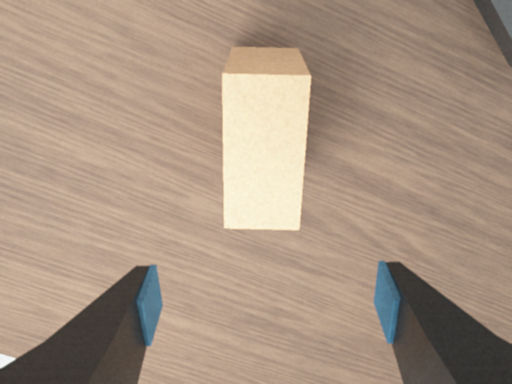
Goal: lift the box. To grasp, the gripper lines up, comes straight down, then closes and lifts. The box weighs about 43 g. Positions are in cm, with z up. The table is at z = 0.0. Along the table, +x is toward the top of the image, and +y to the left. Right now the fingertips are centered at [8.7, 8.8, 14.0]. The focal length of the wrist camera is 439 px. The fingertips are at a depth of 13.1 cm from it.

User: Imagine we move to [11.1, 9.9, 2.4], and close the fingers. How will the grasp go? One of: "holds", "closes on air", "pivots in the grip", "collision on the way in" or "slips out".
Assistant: holds

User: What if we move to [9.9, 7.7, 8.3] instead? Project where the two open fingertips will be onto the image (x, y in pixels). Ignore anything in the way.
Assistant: [214, 169] and [374, 166]

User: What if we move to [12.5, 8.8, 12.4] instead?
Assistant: [158, 145] and [378, 140]

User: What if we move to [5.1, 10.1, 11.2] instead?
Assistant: [152, 312] and [315, 310]

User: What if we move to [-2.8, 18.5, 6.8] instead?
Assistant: [35, 363] and [148, 362]

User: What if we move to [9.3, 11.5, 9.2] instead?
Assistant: [115, 192] and [278, 189]

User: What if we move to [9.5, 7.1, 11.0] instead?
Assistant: [223, 211] and [406, 208]

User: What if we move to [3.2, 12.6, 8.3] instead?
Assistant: [117, 299] and [252, 297]
